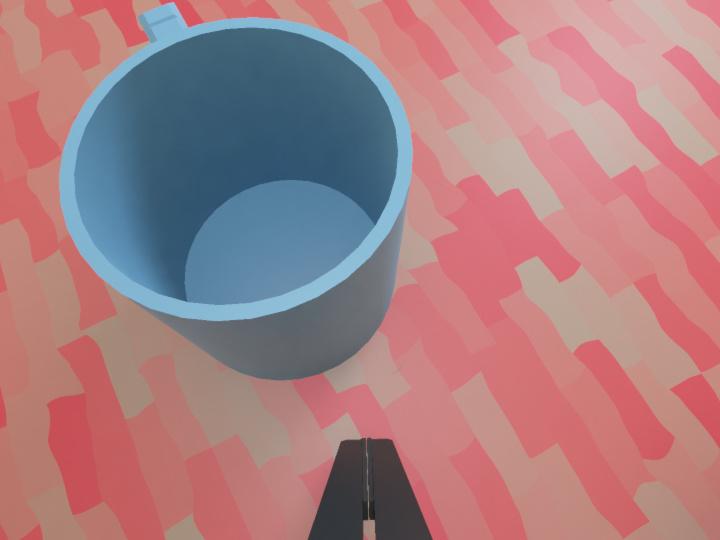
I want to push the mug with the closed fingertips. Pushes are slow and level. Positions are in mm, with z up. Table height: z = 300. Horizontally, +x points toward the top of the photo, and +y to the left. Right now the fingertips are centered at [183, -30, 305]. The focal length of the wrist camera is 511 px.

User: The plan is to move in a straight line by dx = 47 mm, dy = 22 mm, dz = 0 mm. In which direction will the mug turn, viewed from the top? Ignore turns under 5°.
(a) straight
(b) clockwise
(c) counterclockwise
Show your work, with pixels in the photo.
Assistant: The push goes from [366, 446] to [305, 311].
In the photo, it goes mostly up.
The center of mass is at [264, 220]. Projected to the push's height, it's at [278, 254].
The push's line passes through the center of mass.
Pushing up, through the center of mass, slides it with almost no turn.
Answer: a
